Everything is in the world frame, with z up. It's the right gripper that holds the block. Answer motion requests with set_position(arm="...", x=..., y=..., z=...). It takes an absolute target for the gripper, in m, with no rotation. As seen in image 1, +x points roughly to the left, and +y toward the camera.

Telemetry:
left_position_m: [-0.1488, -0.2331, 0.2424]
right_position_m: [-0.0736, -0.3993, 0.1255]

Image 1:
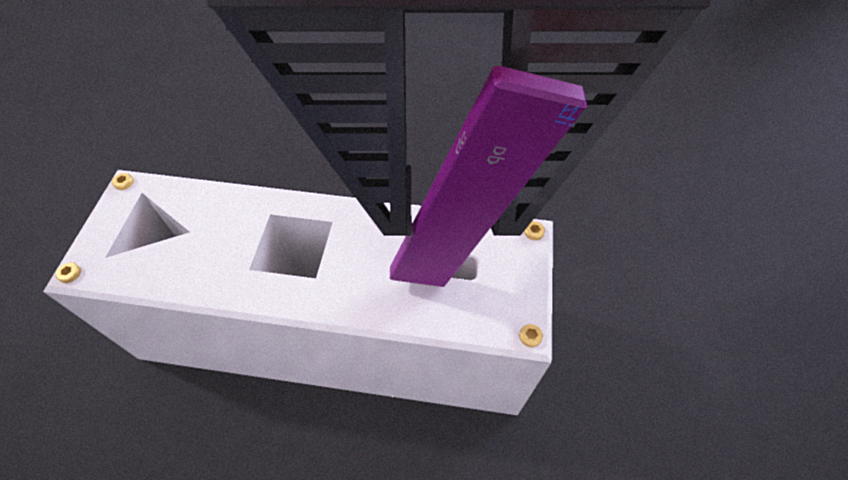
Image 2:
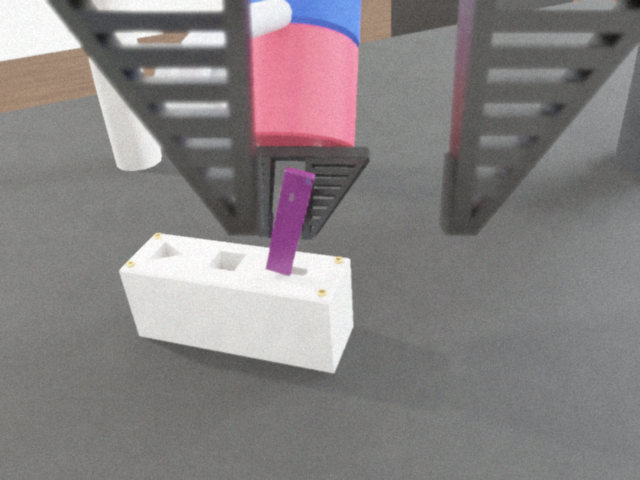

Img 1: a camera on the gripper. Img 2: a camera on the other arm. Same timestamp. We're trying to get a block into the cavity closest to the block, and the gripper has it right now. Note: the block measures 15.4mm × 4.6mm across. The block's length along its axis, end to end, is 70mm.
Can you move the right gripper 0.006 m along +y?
set_position(arm="right", x=-0.0736, y=-0.3933, z=0.1255)
